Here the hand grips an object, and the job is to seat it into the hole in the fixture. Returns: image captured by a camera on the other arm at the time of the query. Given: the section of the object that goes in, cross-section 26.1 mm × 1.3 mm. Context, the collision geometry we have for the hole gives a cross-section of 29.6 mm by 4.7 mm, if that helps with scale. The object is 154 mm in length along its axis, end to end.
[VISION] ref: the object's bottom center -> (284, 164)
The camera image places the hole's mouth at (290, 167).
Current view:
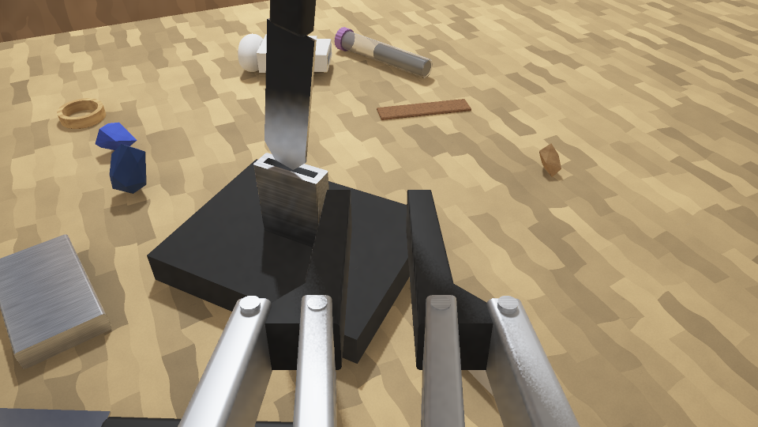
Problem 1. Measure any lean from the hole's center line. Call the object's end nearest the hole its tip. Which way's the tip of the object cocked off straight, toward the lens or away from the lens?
Away

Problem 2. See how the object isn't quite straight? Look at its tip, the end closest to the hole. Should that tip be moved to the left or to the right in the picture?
Right

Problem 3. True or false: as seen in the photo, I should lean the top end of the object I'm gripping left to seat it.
True

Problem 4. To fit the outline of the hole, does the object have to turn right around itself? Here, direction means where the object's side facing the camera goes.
Yes

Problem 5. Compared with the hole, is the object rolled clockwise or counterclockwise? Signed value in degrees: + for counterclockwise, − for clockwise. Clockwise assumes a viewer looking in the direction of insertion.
-9

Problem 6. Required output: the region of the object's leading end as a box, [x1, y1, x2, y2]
[274, 159, 294, 170]

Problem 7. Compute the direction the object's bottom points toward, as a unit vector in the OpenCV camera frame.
[-0.15, 0.75, 0.64]

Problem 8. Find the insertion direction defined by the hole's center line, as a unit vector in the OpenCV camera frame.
[-0.01, 0.76, 0.64]

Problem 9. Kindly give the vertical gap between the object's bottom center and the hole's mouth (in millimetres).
1.9 mm

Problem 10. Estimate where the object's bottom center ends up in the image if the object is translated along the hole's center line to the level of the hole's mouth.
(284, 167)

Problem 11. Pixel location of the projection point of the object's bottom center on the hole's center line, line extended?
(290, 164)

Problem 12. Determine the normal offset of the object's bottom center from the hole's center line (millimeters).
2.8 mm
